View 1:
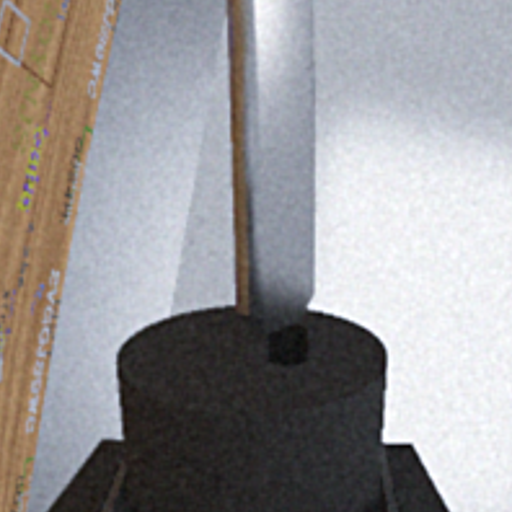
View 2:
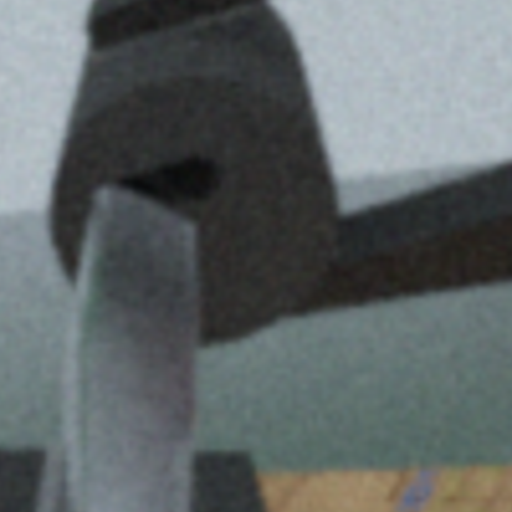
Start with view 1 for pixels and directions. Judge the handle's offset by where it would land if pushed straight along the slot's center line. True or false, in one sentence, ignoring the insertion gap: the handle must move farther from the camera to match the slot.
False, it must not move farther from the camera.
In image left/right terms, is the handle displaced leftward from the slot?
Yes
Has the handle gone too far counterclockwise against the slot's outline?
No
